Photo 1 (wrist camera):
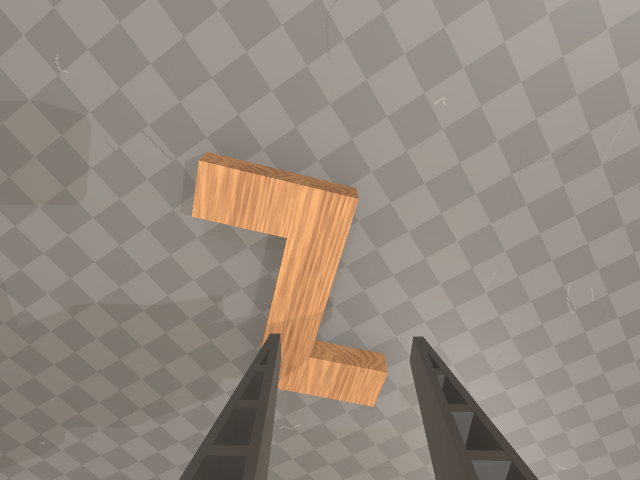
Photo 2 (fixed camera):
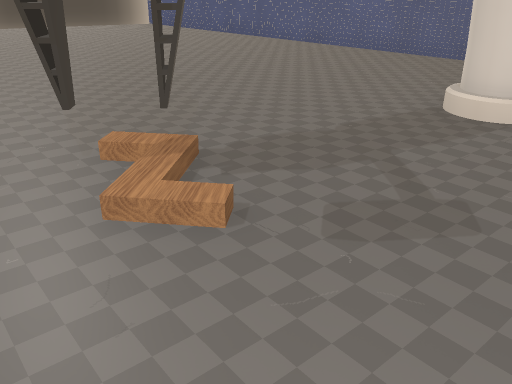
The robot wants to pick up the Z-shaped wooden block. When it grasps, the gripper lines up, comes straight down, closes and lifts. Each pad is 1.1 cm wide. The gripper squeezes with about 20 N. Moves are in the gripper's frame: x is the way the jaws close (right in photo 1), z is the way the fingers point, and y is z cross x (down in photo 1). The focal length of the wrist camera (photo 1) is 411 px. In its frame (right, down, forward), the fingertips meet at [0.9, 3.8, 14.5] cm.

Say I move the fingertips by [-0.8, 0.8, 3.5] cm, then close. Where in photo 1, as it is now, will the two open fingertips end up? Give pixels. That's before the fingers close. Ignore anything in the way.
[270, 307] and [375, 309]

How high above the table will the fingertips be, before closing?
0.9 cm

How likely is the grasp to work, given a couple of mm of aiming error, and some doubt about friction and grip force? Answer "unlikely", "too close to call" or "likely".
too close to call
